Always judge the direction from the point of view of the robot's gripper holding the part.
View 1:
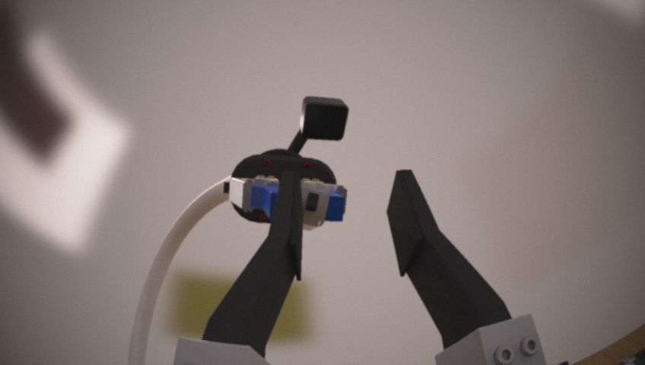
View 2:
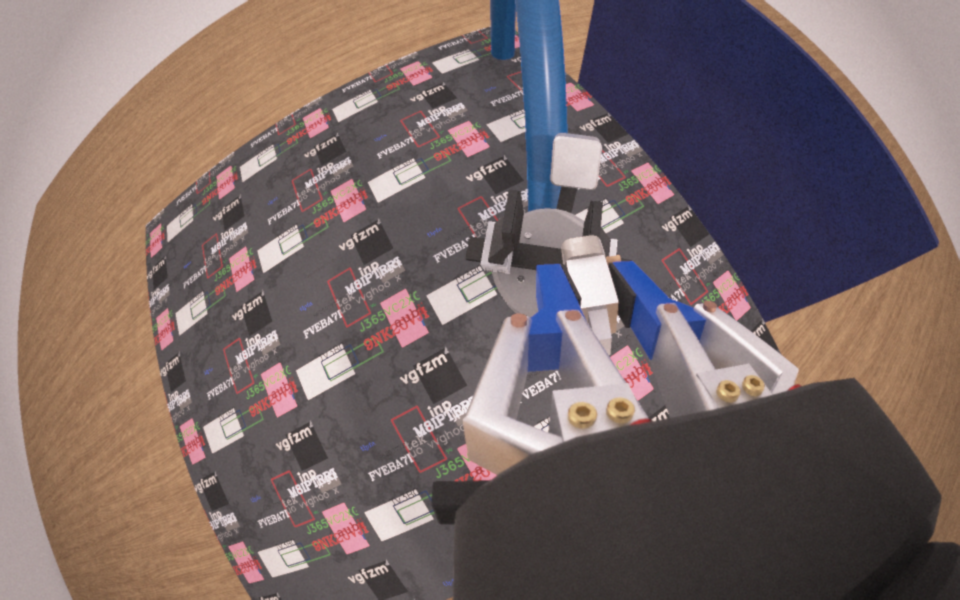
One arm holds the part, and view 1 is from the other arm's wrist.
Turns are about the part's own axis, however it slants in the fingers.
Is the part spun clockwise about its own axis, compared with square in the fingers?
No
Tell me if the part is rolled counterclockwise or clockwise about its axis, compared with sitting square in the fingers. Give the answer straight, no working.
Counterclockwise
